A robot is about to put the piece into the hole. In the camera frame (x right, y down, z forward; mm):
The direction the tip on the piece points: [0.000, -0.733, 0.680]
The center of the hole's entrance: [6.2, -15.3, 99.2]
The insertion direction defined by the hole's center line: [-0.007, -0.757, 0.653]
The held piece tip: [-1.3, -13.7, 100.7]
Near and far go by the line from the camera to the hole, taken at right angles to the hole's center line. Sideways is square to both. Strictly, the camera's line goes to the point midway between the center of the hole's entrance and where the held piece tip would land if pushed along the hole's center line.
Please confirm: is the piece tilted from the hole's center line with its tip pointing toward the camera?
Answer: no
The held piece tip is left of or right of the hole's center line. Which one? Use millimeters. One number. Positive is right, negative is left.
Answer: -7.6
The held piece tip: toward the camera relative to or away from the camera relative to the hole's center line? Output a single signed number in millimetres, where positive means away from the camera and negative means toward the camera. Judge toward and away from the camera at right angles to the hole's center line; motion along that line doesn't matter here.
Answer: 1.8
